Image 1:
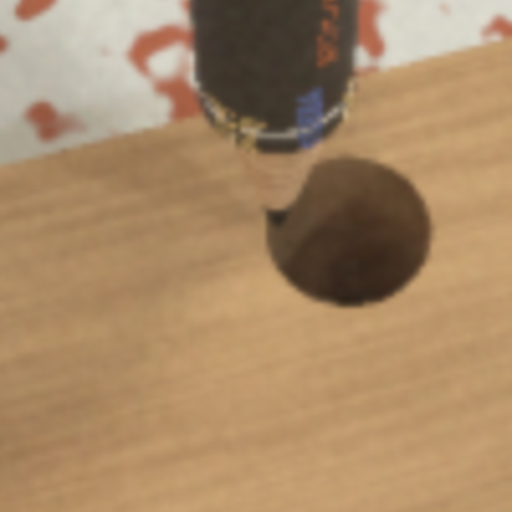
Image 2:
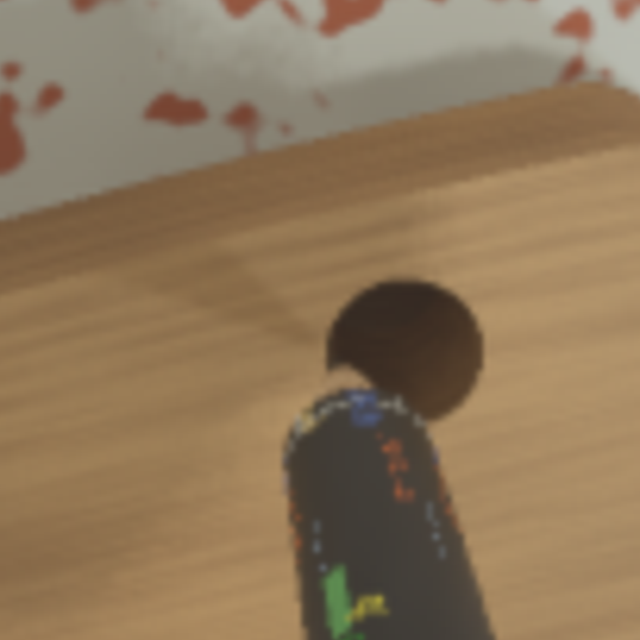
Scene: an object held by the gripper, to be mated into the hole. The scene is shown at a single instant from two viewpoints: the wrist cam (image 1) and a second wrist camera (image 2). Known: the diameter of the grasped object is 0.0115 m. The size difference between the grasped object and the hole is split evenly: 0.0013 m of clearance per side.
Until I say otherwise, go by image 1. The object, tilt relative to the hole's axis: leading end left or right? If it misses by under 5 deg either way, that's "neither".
neither
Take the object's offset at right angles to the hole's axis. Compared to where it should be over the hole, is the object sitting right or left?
left
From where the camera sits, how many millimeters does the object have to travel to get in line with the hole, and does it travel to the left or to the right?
6.0 mm, to the right
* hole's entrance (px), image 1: [348, 230]
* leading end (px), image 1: [277, 221]
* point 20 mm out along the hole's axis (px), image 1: [356, 112]
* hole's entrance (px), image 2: [404, 354]
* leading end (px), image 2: [338, 365]
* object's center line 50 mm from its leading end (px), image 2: [393, 618]
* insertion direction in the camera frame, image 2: [-0.06, -0.53, 0.85]
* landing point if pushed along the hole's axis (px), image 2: [336, 356]
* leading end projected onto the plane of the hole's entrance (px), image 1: [277, 234]
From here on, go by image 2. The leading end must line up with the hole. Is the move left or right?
right
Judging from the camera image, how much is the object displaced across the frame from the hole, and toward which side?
5.8 mm toward the left
